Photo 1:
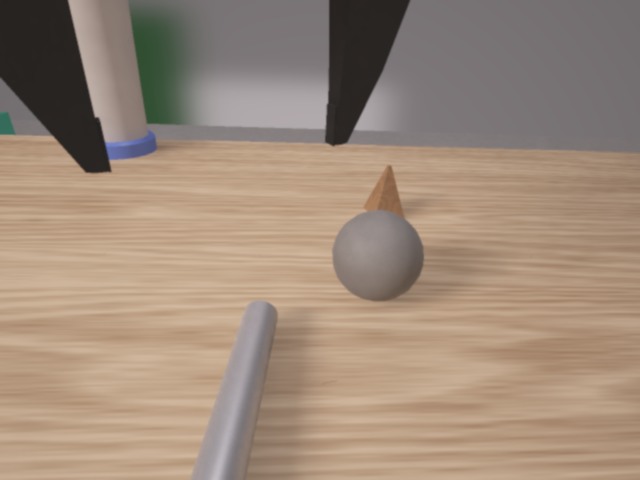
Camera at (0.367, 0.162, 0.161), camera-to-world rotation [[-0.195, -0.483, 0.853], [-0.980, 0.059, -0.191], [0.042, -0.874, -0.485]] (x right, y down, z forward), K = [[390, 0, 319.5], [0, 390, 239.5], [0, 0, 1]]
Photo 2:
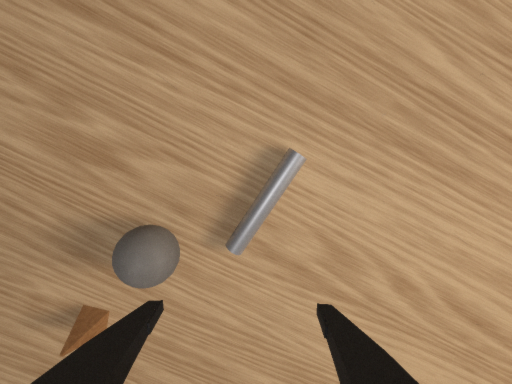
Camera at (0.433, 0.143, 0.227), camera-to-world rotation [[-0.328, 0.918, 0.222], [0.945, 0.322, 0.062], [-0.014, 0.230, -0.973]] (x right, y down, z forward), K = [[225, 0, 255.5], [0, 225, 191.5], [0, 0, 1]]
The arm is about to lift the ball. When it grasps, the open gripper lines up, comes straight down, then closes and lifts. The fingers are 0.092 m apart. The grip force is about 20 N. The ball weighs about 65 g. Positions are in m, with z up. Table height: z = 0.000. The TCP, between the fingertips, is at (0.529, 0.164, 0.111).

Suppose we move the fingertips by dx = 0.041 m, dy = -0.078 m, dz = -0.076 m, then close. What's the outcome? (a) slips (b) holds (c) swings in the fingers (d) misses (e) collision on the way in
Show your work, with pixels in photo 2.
Open fingertips: (106, 258) and (203, 260)
Their height above the table: 0.035 m
Way in: clear.
The fingers overlap it by 0.024 m from their tips.
Width at the pads: 0.057 m
Once gripped, the pads press on it about 10° from head-on.
Weight: about 65 g
Center of mass: (148, 255), 0.001 m horizontally from the middle of where it's gripped
The pads can hold that.
Answer: b

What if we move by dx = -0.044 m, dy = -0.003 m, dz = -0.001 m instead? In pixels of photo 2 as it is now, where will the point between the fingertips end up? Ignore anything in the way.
(259, 240)

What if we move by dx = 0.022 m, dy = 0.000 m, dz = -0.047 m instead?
(236, 286)
